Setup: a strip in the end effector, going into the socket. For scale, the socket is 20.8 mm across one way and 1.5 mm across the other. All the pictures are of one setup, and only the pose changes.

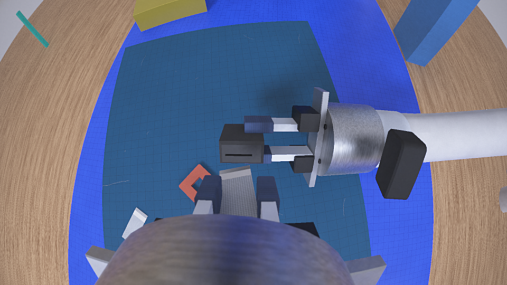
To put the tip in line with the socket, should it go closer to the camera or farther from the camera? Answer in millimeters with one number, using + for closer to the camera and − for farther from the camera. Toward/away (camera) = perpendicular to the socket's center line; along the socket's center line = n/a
-5

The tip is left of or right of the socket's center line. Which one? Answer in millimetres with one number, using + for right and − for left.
-2

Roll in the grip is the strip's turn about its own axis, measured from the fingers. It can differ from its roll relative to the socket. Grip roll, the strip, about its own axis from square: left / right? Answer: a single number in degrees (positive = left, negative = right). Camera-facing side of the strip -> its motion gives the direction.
10

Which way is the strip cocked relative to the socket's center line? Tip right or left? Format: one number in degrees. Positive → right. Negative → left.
-7

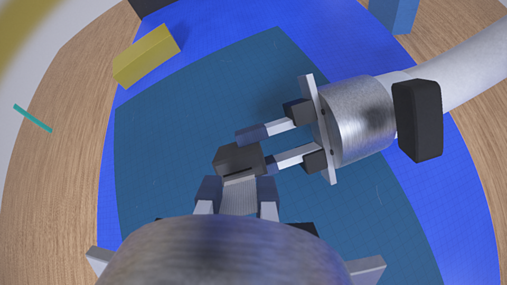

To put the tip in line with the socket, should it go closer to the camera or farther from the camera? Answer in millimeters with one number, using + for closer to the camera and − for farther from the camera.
0

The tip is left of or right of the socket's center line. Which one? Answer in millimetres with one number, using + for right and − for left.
2

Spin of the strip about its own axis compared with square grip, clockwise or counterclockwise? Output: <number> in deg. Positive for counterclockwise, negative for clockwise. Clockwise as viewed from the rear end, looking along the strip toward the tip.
16

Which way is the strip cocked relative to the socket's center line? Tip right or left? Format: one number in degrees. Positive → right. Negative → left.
-1
